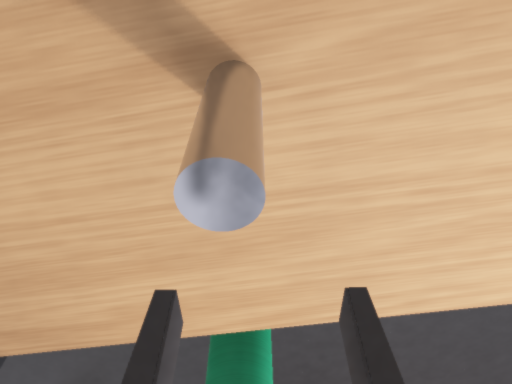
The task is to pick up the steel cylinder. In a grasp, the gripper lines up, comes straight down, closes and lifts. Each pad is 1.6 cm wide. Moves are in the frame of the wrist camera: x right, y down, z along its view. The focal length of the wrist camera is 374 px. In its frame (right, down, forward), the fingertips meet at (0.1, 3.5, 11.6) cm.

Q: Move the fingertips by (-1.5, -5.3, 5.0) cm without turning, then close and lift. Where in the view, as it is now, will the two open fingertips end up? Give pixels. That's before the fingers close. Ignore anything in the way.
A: (168, 152) and (280, 151)

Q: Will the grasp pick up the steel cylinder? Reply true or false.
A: true
